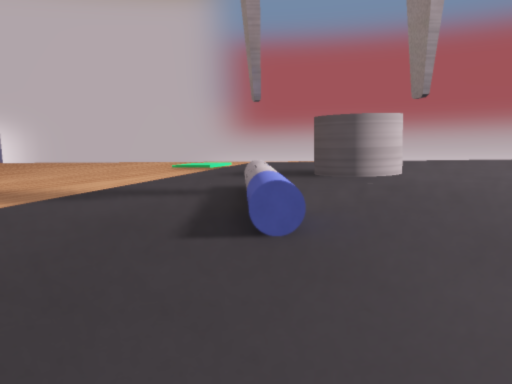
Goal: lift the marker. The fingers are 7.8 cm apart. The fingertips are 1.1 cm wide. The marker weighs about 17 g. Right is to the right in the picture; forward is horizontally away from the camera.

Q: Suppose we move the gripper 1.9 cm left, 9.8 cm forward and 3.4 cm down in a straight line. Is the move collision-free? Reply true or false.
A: false
